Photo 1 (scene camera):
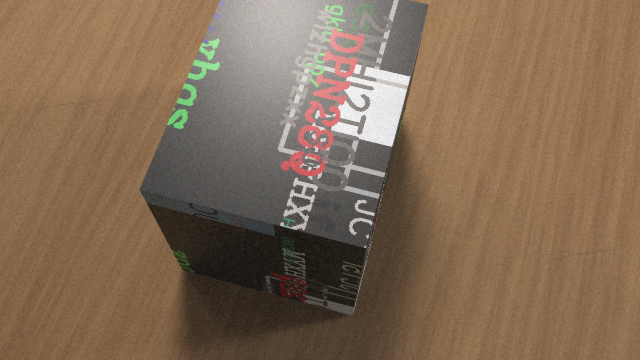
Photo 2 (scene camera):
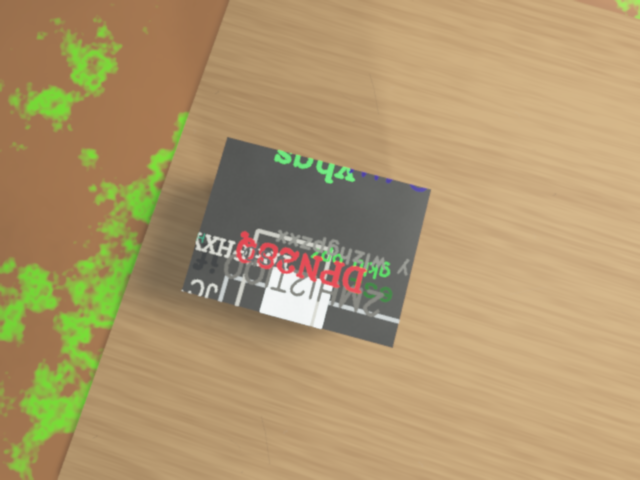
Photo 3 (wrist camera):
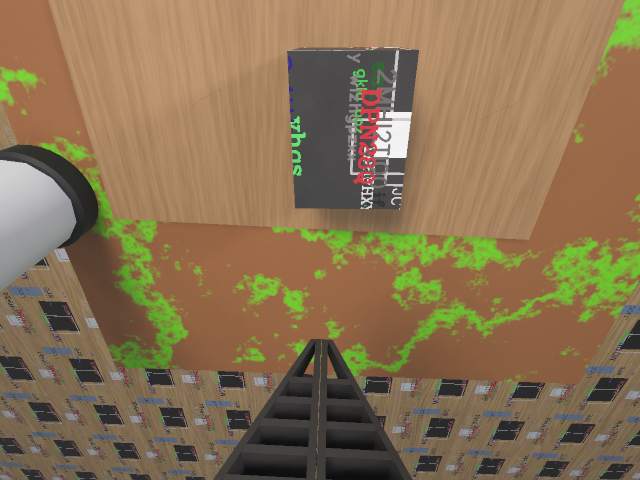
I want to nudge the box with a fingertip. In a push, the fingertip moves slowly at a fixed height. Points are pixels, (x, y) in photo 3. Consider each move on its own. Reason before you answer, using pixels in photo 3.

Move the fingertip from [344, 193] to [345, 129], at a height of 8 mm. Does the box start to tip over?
Center of mass: [347, 125]
The push is 8 mm up, and the edge of the base is 45 mm past the center of mass.
Tipping takes table friction over about 5.6, and most tables have less.
Answer: No.

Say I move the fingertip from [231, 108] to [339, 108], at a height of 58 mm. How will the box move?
Center of mass: [347, 125]
Looking along the push, its line passes 14 mm left of the center of mass.
Pushing on the left turns it clockwise.
Answer: It slides, and turns clockwise by about 20° (seen from above).
